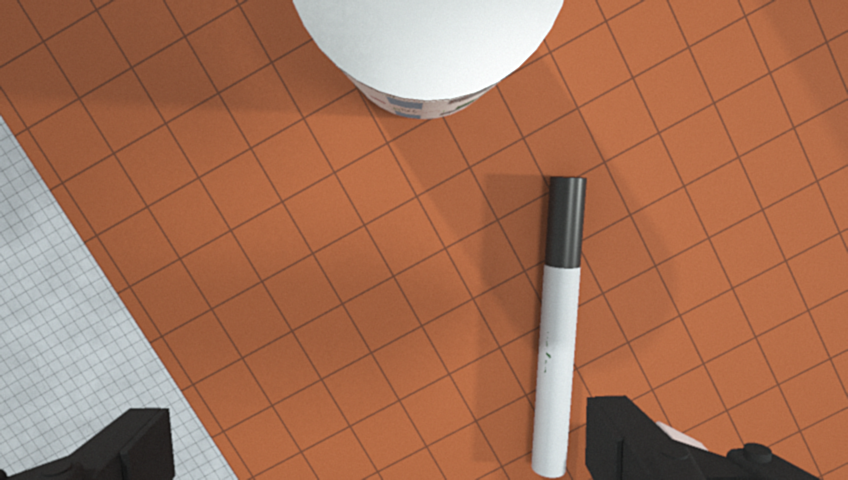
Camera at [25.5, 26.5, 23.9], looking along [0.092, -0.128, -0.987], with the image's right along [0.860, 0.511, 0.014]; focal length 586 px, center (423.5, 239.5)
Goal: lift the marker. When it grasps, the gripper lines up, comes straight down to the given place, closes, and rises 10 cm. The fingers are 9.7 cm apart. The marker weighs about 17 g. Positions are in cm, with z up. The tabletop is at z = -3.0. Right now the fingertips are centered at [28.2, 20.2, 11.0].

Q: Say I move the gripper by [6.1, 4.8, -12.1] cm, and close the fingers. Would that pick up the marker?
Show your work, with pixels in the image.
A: Open fingertips: [461, 281] and [681, 276]
Their height above the table: 1.9 cm
Way in: clear.
Between the pads: nothing. They close 0.3 cm short of it.
Answer: No.

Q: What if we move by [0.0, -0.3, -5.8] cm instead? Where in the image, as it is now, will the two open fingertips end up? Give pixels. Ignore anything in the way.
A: [240, 362] and [531, 355]
